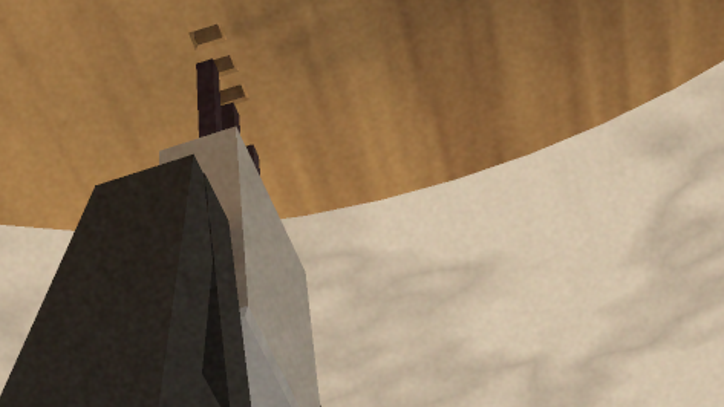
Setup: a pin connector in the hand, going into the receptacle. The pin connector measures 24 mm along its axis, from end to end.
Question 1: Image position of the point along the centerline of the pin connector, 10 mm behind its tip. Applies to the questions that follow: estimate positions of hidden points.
(234, 218)

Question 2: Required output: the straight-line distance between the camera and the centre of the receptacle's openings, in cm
10.7 cm

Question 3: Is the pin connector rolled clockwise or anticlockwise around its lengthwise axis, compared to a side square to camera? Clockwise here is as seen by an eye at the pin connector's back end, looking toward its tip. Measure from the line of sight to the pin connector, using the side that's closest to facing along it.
anticlockwise

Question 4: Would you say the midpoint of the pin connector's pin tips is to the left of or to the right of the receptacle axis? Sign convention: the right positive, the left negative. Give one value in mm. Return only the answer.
-0.2

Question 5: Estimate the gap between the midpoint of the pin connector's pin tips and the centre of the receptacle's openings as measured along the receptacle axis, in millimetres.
3.2

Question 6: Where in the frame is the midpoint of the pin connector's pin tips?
(228, 110)

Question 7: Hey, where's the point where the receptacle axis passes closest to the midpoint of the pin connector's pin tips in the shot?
(231, 109)

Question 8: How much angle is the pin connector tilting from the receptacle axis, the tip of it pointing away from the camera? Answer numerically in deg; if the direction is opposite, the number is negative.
21

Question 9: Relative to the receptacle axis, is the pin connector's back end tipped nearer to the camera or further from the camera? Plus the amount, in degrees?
21° nearer

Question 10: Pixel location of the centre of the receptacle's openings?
(220, 67)

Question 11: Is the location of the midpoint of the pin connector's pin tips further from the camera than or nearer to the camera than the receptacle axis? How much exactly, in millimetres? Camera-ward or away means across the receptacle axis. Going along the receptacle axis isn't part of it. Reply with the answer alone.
0.0 mm

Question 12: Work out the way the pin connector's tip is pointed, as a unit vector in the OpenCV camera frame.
[-0.05, -0.56, 0.83]

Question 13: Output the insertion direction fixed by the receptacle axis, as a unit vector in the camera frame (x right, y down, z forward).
[-0.23, -0.78, 0.58]

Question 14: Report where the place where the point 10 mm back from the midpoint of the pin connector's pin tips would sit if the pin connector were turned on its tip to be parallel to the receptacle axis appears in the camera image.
(266, 252)

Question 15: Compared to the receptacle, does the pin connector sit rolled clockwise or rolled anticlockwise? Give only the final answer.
anticlockwise

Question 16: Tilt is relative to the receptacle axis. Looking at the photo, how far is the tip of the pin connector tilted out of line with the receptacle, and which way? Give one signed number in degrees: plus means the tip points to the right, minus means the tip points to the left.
7°
